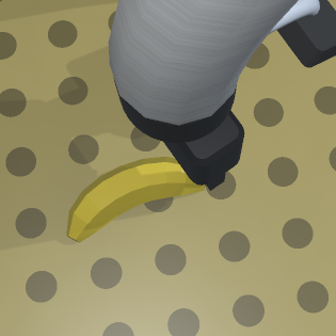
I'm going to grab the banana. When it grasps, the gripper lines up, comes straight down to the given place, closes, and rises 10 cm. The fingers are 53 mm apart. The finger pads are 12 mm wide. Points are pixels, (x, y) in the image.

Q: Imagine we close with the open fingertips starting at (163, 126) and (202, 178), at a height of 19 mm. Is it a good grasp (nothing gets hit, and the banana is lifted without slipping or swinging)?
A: No
